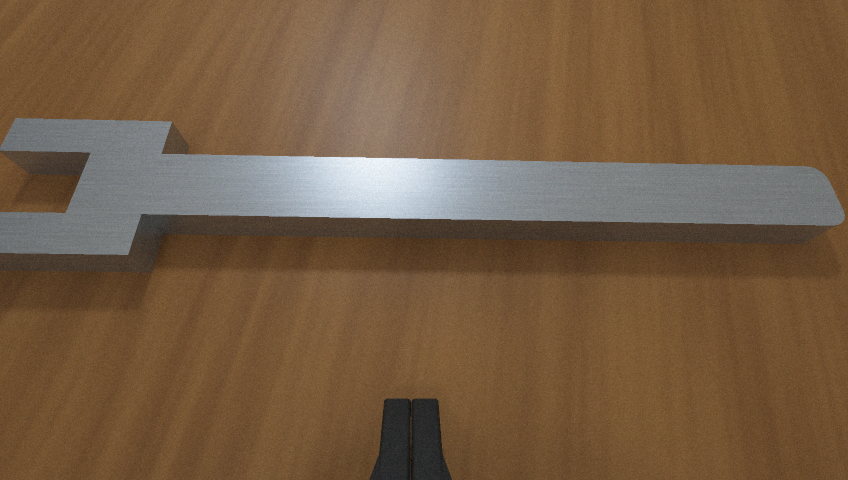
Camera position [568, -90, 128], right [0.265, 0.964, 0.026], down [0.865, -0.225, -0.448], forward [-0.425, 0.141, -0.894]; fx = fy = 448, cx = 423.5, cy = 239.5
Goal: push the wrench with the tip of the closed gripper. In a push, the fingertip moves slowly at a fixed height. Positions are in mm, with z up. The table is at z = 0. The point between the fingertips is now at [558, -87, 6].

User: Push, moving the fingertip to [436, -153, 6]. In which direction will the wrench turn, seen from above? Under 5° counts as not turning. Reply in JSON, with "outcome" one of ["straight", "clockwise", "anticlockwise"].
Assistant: {"outcome": "clockwise"}
